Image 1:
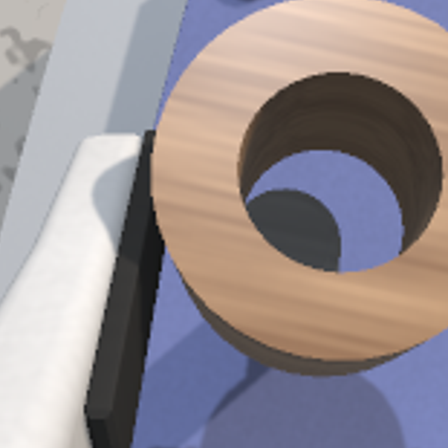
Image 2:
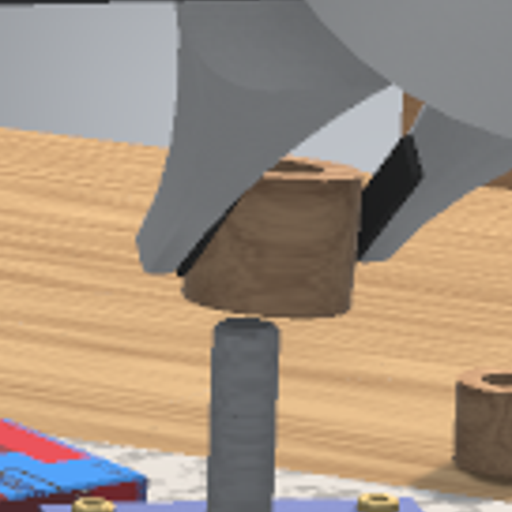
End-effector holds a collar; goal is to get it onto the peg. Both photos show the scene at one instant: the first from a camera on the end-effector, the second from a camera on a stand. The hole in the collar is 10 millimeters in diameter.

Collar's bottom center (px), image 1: [322, 228]
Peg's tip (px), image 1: [283, 242]
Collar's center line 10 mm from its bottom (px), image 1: [333, 192]
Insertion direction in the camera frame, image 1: [0.02, 0.21, 0.98]
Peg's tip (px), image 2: [246, 323]
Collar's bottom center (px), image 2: [266, 302]
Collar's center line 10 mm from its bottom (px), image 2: [274, 211]
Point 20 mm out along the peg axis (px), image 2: [253, 141]
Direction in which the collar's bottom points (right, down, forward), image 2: [-0.09, 0.98, 0.20]
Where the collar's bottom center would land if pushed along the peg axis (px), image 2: [265, 320]
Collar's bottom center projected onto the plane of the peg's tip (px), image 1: [322, 233]
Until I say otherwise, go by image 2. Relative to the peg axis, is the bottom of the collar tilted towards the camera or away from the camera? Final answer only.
Towards
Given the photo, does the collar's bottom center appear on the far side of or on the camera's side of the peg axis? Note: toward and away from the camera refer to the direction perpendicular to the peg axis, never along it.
Far side
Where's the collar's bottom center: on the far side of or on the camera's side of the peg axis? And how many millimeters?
Far side, 2 mm
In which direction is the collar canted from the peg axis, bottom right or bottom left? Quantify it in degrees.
Left, 3°
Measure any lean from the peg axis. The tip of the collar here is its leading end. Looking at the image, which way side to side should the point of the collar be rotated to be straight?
Right
